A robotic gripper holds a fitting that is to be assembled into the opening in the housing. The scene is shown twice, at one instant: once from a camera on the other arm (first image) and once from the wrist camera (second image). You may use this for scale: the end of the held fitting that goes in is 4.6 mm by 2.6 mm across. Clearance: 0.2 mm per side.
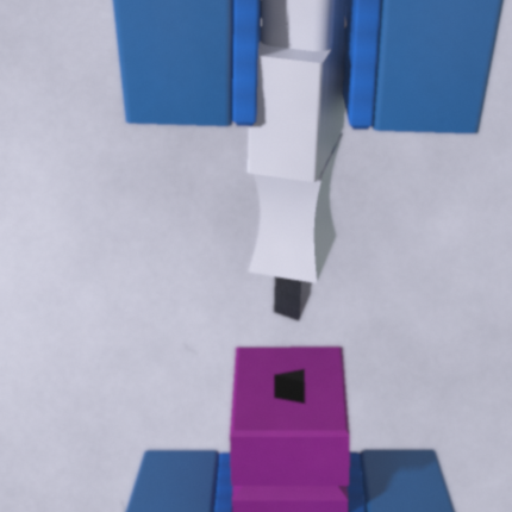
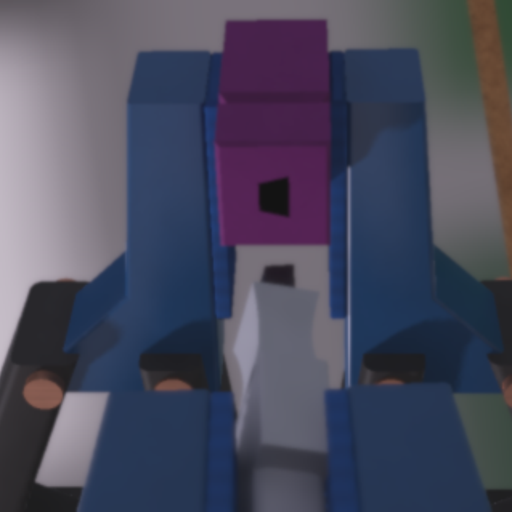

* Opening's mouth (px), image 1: (289, 386)
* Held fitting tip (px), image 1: (291, 306)
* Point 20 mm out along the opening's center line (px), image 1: (288, 205)
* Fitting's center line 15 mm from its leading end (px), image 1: (298, 154)
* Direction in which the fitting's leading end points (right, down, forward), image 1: [-0.03, 0.88, 0.48]
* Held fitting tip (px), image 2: (274, 280)
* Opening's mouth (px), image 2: (274, 197)
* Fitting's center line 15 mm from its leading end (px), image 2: (278, 401)
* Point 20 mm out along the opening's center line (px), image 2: (269, 347)
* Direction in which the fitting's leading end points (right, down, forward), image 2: [0.00, -0.53, 0.84]
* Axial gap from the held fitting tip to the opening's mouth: 10 mm
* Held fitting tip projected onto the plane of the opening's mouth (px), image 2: (276, 207)
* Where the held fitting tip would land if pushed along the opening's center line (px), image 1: (291, 394)
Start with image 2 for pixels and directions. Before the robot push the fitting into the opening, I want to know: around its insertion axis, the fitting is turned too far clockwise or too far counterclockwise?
Too far clockwise
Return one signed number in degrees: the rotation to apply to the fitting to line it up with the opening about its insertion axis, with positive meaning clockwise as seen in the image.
-14.0
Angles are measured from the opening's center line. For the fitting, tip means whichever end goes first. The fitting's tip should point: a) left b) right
b
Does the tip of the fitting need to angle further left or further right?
Further right
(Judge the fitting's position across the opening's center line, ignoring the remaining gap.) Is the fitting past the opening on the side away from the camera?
Yes
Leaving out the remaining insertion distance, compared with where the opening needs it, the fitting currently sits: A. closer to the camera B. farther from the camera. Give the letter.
B
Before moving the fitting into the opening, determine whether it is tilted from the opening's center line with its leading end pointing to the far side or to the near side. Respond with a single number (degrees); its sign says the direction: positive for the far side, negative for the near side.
2.1
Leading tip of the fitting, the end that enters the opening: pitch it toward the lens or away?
Toward the lens
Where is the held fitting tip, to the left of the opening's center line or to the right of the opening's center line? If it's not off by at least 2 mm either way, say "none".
none
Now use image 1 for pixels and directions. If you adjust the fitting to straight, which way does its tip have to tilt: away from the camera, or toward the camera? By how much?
Away from the camera, 2.0 degrees
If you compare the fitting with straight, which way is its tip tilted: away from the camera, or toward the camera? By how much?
Toward the camera, 2.0 degrees
